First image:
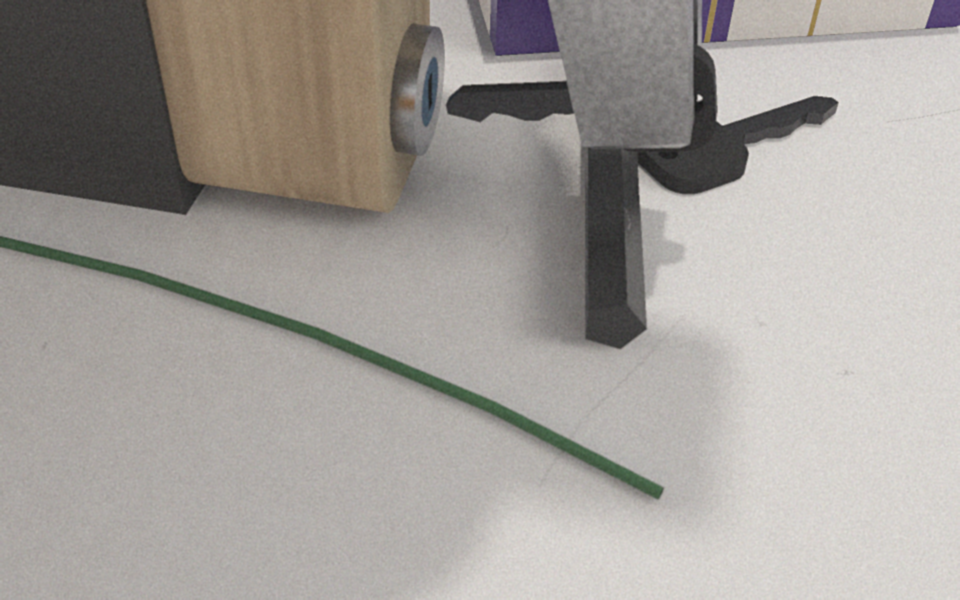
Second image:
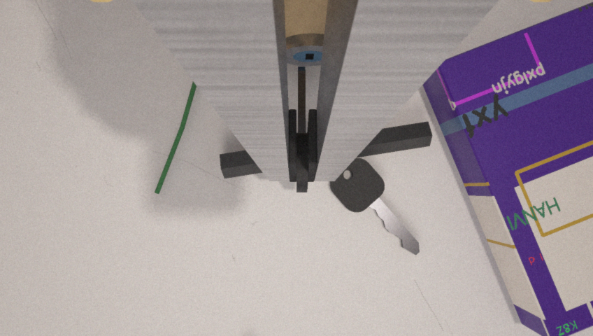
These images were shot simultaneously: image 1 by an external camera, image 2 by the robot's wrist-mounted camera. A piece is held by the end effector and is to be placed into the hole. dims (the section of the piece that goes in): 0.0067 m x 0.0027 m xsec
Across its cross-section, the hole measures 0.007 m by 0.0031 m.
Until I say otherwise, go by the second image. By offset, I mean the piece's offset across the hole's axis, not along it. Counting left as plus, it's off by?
3.1 mm
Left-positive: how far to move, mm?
-3.1 mm
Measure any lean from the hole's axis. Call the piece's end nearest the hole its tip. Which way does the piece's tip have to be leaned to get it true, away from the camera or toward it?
Toward
